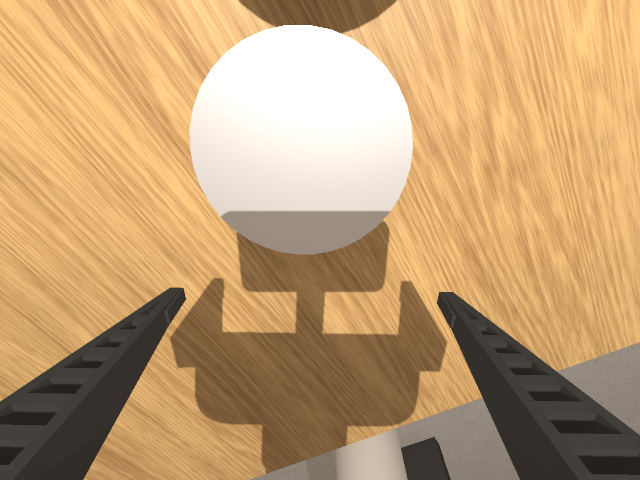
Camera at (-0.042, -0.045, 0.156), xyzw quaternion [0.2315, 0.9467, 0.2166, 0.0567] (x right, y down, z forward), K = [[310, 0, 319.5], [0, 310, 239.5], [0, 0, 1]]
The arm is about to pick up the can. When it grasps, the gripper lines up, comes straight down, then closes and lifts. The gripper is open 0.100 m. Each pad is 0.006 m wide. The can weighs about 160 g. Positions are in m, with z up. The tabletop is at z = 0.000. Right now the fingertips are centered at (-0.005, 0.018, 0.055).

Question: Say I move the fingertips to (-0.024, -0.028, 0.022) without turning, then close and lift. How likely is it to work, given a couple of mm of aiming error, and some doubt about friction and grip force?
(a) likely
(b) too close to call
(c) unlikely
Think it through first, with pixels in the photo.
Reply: Open fingertips: (184, 150) and (421, 154)
Their height above the table: 0.022 m
Way in: clear.
The fingers overlap it by 0.013 m from their tips.
Width at the pads: 0.084 m
Once gripped, the pads press on it head-on.
Weight: about 160 g
Center of mass: (303, 149), 0.001 m horizontally from the middle of where it's gripped
The pads can hold that.
Answer: a

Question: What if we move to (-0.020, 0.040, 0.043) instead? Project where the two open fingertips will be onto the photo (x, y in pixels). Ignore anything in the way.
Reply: (253, 301) and (476, 304)

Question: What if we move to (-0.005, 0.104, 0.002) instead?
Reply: (299, 342) and (452, 344)

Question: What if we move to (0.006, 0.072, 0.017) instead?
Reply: (255, 329) and (427, 332)

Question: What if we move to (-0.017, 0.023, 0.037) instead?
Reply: (230, 267) and (454, 271)
